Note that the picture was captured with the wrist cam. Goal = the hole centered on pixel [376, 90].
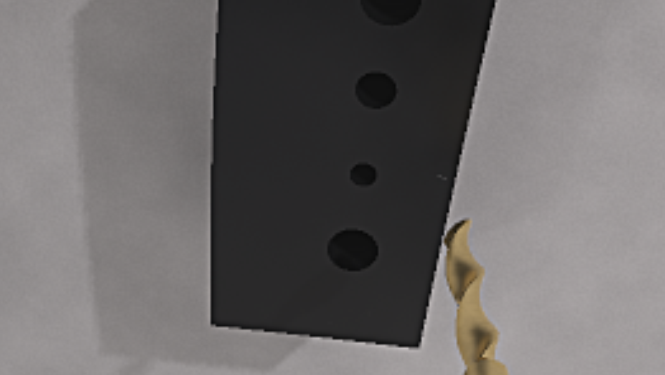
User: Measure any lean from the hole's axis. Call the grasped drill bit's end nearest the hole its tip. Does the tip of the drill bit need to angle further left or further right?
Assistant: Further right
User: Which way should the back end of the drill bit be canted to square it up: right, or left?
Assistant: It should be canted left.
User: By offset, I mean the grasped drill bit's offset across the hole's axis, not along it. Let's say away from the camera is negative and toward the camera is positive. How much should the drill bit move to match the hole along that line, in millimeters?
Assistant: +23.6 mm
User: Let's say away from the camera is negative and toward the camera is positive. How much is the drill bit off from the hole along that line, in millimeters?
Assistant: -23.6 mm
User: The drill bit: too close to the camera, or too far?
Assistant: Too far
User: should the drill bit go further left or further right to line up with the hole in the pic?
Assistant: further left
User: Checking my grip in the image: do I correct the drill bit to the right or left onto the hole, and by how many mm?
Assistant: Left, 17.6 mm
